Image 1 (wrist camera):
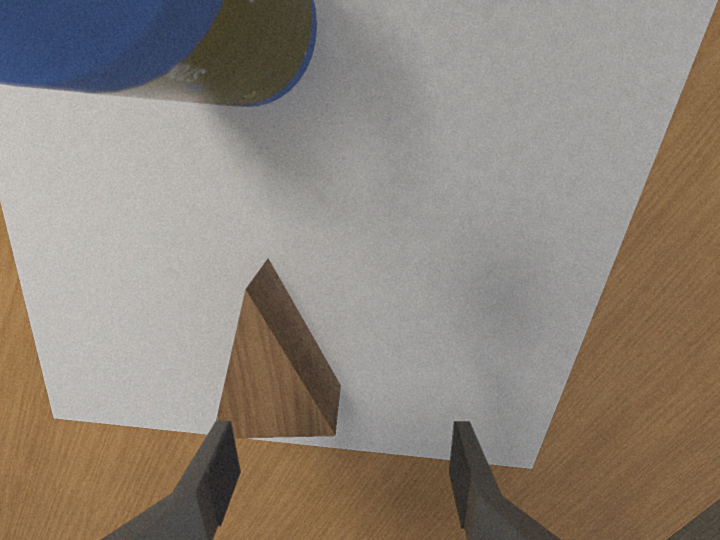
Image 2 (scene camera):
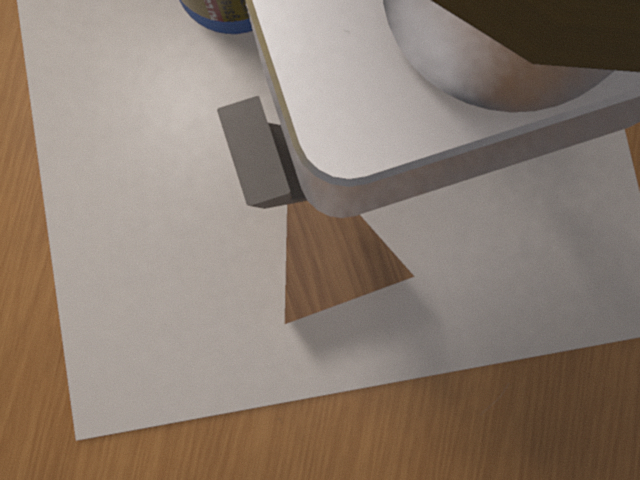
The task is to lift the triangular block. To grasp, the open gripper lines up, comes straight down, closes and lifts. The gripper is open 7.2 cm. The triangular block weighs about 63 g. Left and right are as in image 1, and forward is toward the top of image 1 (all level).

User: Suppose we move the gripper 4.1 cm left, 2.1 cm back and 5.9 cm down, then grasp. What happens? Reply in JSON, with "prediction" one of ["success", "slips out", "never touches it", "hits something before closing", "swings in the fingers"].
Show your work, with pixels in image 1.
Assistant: Open fingertips: (199, 381) and (340, 381)
Their height above the table: 3.0 cm
Way in: clear.
The fingers overlap it by 0.9 cm from their tips.
Width at the pads: 5.0 cm
Once gripped, the pads press on it about 20° from head-on.
Weight: about 63 g
Center of mass: (274, 368), 0.0 cm horizontally from the middle of where it's gripped
The pads can hold that.
Answer: {"prediction": "success"}
